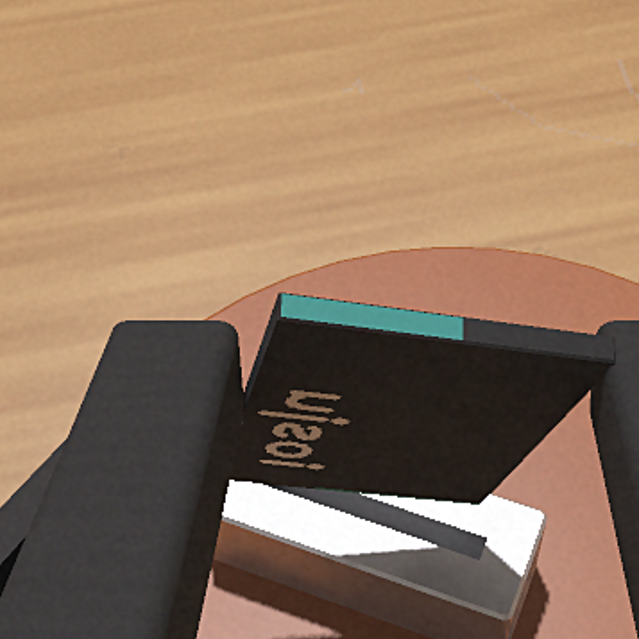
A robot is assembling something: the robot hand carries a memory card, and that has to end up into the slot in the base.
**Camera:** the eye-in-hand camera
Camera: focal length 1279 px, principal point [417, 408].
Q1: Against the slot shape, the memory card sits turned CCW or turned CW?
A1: CCW
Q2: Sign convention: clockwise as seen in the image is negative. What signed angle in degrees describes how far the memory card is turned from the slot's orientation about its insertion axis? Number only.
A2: 20.5
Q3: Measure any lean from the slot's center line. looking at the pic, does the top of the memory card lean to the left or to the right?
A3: right
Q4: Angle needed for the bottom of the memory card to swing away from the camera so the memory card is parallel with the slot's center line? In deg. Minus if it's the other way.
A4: -6.1
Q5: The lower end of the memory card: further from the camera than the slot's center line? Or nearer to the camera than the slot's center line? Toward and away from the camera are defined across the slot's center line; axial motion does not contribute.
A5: Nearer
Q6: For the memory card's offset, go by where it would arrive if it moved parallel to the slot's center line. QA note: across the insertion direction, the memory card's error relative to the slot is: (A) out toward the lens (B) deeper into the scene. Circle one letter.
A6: A
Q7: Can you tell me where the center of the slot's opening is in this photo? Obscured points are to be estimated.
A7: [367, 508]
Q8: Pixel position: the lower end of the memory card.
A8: [352, 482]
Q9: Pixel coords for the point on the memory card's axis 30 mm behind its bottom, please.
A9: [444, 340]
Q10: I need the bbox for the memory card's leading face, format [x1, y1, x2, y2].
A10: [218, 458, 479, 505]
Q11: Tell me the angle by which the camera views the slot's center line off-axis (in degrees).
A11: 23.4 degrees
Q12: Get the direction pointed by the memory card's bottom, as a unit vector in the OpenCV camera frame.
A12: [-0.26, 0.38, 0.89]
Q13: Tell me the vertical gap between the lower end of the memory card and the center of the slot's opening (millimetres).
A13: 12 mm
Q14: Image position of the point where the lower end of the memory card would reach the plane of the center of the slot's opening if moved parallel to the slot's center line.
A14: [357, 531]
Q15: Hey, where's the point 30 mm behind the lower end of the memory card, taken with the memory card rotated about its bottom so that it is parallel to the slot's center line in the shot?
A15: [333, 304]
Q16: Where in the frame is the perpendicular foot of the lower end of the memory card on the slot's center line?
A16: [363, 458]
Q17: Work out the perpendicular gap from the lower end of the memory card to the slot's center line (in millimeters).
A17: 3 mm
